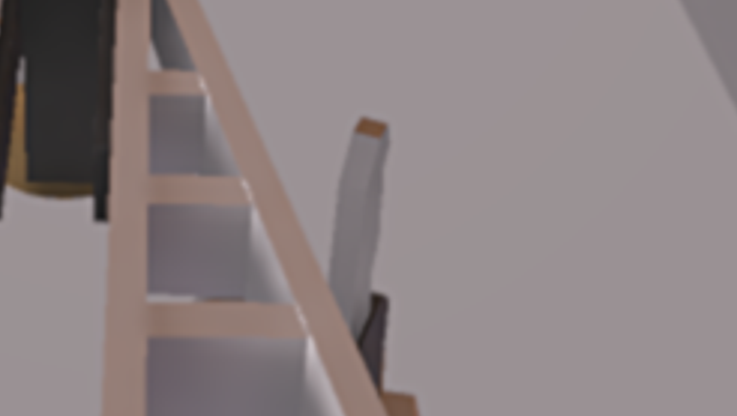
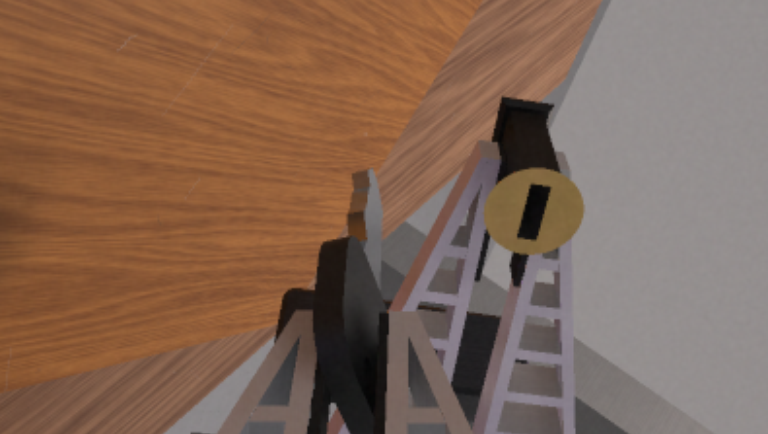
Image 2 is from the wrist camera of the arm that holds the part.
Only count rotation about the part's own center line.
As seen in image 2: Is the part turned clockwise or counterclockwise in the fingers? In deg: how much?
counterclockwise, 15°

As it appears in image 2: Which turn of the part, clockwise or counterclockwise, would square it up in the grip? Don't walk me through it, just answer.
clockwise
